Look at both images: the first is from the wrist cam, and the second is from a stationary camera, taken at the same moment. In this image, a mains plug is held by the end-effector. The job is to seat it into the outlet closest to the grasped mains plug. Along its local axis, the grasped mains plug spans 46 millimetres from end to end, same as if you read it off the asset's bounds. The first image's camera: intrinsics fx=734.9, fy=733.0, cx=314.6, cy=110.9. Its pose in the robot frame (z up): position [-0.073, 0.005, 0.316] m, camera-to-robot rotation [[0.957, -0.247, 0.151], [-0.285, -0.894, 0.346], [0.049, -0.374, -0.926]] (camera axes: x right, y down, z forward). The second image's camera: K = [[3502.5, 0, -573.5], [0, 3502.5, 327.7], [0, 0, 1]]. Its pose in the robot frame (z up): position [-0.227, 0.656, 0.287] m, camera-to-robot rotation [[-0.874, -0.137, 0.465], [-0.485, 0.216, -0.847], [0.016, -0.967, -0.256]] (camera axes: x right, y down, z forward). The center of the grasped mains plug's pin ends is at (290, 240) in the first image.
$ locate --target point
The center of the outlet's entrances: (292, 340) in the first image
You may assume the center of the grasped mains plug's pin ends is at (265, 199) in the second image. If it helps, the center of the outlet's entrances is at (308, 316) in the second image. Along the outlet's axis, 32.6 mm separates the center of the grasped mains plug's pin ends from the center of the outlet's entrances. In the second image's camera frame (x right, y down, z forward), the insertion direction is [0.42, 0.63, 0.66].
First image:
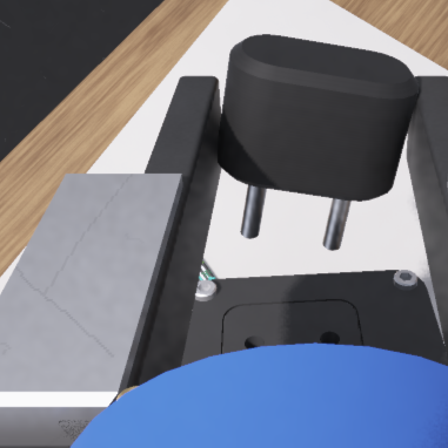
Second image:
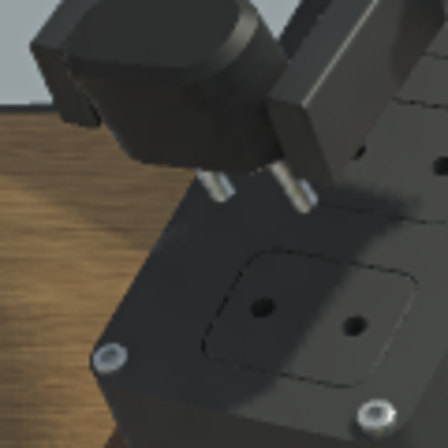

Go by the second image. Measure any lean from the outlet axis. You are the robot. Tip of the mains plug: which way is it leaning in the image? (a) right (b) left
a
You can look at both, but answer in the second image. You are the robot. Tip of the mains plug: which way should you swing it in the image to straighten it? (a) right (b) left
b
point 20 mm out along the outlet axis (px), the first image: (291, 279)
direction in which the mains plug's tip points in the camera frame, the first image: [-0.18, 0.88, 0.44]
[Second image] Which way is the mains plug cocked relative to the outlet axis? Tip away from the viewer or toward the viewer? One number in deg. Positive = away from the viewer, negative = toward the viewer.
-6
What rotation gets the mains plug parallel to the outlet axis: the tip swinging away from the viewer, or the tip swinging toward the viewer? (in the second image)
away
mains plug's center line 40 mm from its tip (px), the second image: (168, 50)
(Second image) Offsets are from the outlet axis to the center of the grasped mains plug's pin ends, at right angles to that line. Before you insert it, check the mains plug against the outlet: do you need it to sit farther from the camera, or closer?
Closer
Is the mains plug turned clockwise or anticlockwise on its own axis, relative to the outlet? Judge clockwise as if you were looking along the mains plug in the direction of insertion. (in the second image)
clockwise
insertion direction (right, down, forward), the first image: [0.00, 0.88, 0.47]
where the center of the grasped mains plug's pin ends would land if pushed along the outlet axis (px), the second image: (310, 312)
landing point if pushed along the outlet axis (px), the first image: (292, 343)
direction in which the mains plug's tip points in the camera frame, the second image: [0.55, 0.64, 0.54]
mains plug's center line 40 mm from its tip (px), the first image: (321, 84)
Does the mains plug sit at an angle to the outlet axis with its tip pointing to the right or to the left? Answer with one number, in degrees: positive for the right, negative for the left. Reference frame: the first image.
-10
